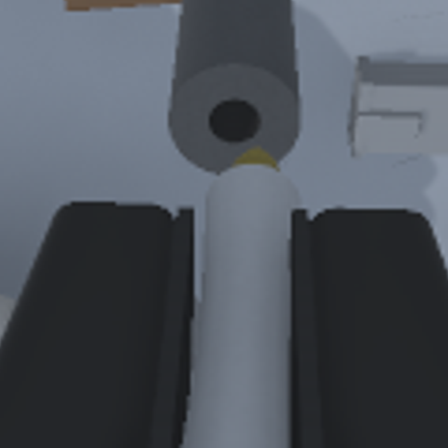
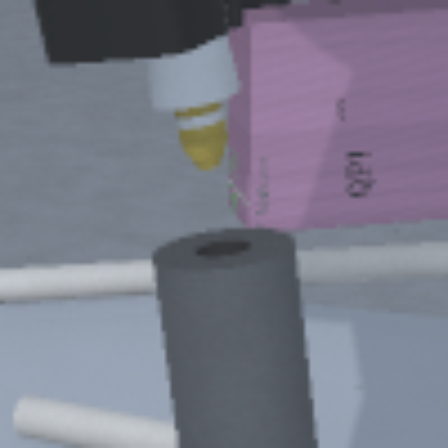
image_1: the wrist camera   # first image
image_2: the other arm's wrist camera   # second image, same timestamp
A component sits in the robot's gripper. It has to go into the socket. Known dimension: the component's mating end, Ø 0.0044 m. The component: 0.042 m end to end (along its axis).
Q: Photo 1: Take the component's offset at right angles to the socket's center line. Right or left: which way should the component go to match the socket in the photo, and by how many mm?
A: Left, 2.1 mm
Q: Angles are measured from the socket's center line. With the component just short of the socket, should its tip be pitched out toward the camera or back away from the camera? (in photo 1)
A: Out toward the camera
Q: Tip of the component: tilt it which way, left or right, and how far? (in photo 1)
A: 3° to the left
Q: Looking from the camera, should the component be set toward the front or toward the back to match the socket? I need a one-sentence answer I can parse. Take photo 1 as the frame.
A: It should be set toward the back.
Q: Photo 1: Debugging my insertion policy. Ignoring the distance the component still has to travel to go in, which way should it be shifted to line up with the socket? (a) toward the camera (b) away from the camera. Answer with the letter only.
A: b
